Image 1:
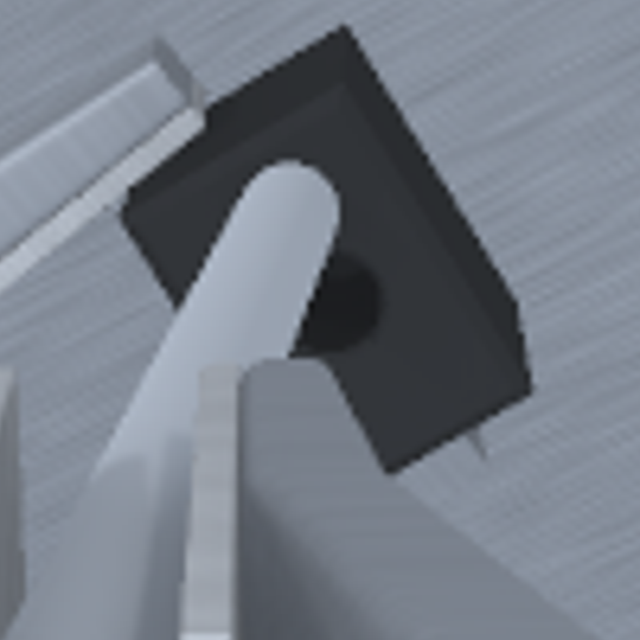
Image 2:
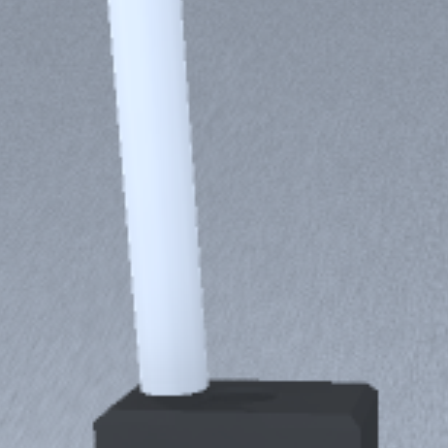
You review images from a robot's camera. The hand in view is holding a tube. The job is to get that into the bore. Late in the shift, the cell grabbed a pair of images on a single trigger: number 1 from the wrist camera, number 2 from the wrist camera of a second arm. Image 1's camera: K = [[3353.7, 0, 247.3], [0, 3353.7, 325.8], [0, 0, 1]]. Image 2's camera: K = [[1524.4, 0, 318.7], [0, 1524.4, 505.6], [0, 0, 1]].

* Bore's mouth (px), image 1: (330, 305)
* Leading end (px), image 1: (289, 212)
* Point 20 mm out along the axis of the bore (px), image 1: (326, 376)
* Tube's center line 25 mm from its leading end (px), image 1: (251, 295)
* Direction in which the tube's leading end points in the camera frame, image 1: [0.11, -0.24, 0.97]
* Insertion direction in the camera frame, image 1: [0.04, -0.23, 0.97]
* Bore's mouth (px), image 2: (241, 394)
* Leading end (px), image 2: (174, 387)
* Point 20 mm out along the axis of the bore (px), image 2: (237, 191)
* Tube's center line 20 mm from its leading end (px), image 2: (159, 187)
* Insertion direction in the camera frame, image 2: [0.01, 0.96, 0.27]
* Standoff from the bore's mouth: 0.4 mm
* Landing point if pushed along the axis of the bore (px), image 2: (174, 391)
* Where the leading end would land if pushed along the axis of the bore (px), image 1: (289, 211)

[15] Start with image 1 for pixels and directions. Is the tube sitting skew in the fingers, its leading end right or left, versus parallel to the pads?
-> Right

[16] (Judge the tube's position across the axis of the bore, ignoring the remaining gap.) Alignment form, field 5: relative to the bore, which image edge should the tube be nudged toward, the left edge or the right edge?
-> Right edge

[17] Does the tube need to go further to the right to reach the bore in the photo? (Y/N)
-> Y

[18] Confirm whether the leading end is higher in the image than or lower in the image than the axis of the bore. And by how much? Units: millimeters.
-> 6.6 mm higher

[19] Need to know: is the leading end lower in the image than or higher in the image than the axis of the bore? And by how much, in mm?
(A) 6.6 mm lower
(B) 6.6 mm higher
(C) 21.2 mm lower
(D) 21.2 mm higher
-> B

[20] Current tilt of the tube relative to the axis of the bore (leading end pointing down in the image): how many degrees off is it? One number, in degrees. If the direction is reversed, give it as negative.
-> 0

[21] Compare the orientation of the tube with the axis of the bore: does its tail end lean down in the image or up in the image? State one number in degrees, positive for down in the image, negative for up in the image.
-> 0

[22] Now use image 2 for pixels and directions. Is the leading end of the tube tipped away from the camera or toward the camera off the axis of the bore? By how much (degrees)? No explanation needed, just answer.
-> 3° away

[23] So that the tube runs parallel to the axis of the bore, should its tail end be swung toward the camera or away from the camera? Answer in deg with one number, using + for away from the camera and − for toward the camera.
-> 3
